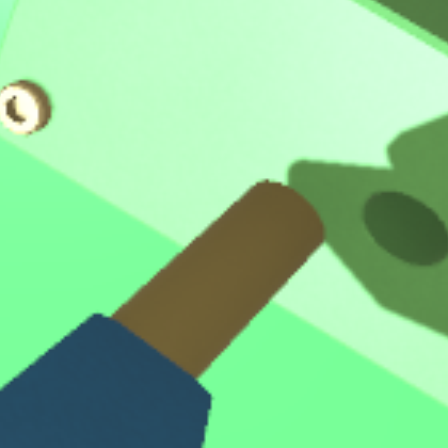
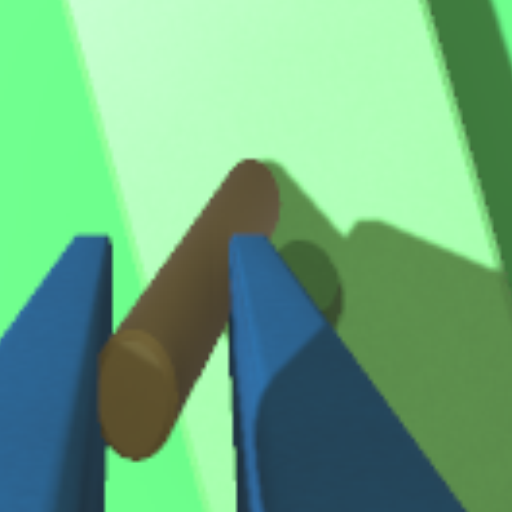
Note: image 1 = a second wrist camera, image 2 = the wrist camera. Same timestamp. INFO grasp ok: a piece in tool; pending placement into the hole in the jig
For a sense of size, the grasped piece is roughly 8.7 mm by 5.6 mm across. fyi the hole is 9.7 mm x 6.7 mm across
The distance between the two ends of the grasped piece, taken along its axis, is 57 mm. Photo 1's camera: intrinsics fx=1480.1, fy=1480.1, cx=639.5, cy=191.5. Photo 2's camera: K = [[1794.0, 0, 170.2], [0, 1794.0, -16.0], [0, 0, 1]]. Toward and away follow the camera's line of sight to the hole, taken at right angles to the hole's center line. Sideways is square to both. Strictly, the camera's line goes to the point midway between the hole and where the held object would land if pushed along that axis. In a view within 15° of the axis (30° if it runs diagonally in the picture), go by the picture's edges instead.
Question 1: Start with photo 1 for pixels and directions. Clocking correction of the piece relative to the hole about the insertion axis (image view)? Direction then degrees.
CCW 16 deg

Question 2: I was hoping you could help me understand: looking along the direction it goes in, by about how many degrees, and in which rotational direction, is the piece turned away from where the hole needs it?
16° clockwise

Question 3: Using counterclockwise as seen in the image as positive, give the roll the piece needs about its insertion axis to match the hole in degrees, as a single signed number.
16

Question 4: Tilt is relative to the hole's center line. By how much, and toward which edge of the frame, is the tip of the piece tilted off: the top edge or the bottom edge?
7° toward the top edge

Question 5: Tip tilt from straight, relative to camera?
5° toward the camera.

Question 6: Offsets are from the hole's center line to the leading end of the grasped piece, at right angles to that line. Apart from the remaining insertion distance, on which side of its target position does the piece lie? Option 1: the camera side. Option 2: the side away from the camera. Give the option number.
2

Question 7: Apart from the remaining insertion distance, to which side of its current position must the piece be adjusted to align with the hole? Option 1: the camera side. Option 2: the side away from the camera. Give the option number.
1

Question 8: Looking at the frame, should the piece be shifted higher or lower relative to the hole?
Lower
